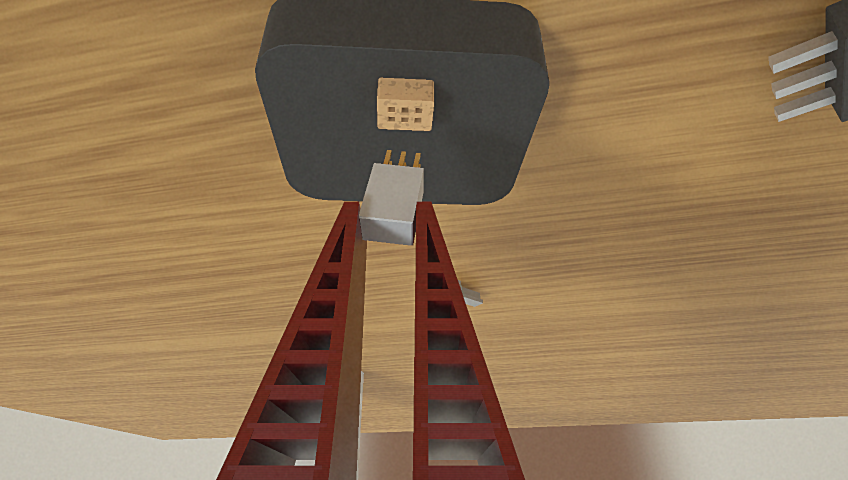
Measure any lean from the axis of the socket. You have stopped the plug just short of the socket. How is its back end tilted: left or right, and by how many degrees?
Left, 8°
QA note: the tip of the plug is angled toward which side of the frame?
Right
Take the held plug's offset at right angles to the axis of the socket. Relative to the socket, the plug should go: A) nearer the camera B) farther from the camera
B
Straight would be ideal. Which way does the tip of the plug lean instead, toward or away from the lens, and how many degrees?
Away from the lens, 8°
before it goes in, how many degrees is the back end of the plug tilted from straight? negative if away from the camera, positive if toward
+8°
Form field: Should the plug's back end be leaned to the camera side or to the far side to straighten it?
The back end should be leaned 8° to the far side.
